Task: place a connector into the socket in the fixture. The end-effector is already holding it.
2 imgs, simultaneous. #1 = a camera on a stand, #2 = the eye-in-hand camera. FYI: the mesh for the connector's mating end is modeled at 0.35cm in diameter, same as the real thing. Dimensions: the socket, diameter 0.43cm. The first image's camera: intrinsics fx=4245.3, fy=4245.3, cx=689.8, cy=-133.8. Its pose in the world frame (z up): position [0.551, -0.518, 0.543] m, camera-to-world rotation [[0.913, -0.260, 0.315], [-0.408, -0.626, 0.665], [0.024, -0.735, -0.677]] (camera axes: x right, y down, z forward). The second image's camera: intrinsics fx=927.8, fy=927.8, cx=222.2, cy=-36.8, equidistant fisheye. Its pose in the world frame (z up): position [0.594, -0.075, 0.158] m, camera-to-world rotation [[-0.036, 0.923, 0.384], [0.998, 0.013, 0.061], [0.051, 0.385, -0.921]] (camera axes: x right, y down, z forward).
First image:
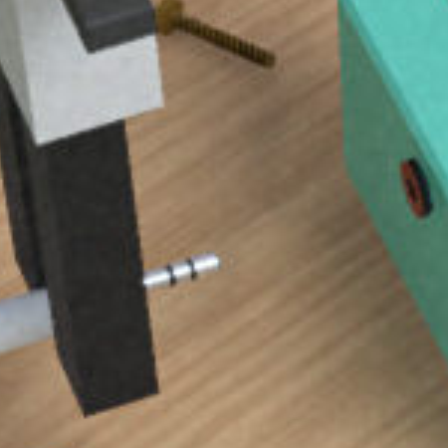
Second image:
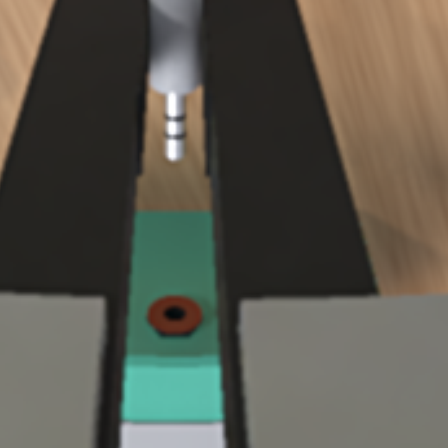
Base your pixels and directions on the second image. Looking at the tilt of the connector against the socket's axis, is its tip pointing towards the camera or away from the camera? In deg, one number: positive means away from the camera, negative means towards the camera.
1
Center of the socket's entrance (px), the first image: (411, 189)
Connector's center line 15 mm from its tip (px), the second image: (175, 76)
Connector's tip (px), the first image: (218, 260)
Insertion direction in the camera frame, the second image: [-0.04, 0.92, 0.38]
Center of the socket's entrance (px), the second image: (174, 313)
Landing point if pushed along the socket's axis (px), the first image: (412, 201)
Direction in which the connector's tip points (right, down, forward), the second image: [-0.03, 0.92, 0.40]
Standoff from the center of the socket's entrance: 33 mm
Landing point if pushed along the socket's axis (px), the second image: (173, 303)
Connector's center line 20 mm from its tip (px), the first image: (99, 297)
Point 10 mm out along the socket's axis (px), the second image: (175, 273)
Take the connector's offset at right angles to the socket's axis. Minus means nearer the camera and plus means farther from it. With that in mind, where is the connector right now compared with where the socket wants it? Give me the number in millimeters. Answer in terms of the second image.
+3 mm
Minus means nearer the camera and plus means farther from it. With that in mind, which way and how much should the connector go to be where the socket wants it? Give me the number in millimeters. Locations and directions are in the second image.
-3 mm
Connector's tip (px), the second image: (175, 155)
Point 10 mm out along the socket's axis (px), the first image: (354, 207)
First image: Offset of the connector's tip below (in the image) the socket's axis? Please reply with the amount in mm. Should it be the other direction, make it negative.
2
